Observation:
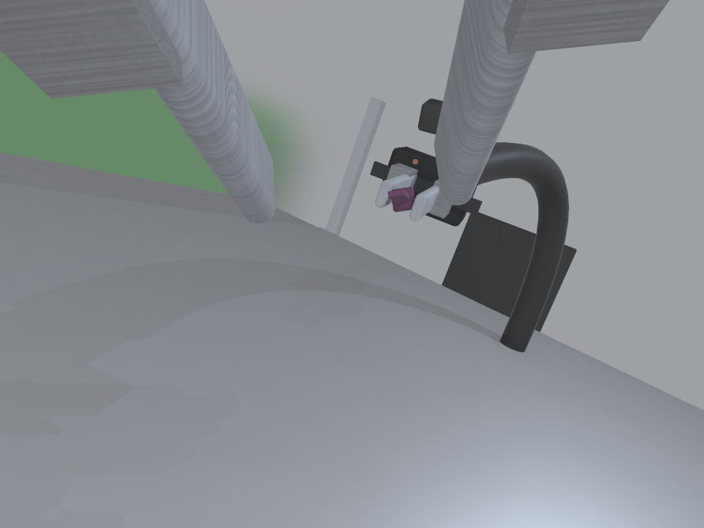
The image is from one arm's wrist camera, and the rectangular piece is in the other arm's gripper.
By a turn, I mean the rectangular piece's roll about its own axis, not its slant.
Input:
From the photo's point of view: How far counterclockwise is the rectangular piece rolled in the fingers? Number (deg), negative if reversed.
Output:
+29

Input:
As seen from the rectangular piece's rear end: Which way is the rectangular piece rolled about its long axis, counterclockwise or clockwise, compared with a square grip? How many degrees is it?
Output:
29 degrees clockwise

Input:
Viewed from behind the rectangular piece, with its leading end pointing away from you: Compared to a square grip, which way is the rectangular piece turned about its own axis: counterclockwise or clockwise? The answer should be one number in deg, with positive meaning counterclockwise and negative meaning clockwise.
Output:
-29
